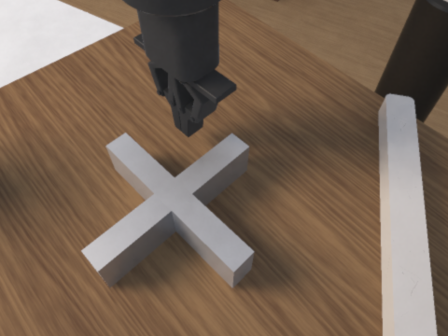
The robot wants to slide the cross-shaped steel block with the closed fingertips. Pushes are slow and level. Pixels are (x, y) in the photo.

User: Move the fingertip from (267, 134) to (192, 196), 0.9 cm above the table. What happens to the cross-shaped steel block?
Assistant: It slides along with almost no turn.
